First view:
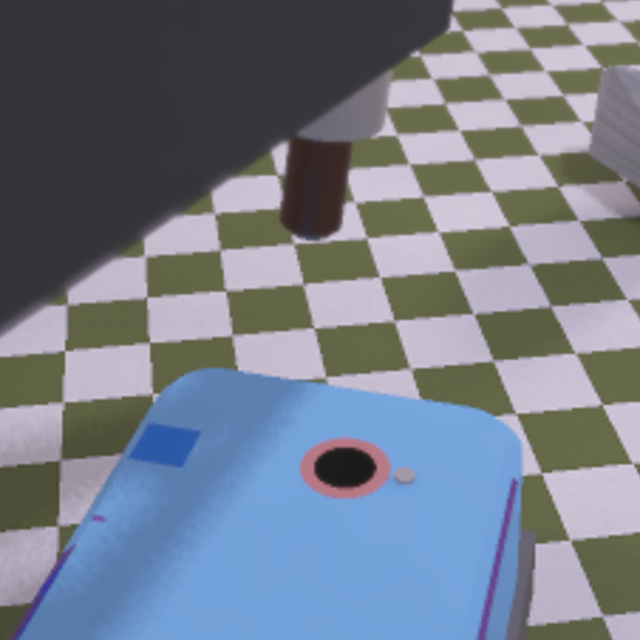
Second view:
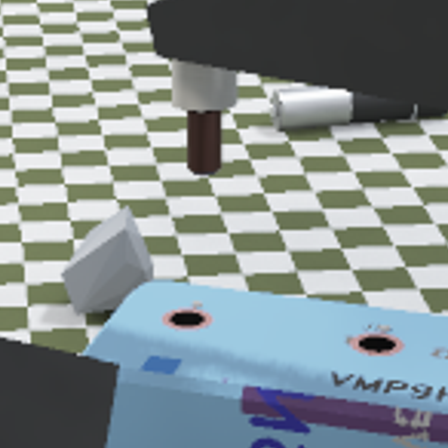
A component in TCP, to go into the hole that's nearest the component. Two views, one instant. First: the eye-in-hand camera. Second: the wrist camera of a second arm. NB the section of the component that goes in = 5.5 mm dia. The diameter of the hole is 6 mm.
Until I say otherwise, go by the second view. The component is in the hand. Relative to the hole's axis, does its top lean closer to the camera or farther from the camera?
Farther
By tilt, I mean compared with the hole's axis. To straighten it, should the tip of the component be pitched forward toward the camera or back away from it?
The tip should be pitched back away from the camera.
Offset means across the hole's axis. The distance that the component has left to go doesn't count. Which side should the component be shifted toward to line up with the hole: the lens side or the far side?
the far side
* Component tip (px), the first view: (309, 229)
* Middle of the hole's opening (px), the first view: (345, 467)
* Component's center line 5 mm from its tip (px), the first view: (316, 177)
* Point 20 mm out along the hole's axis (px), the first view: (344, 285)
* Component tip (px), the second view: (204, 173)
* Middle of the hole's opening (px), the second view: (187, 319)
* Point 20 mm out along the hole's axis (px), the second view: (188, 208)
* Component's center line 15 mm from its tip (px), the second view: (204, 79)
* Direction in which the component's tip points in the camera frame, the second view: [0.05, 0.93, 0.35]
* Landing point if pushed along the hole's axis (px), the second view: (201, 327)
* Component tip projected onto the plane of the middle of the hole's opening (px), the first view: (312, 485)
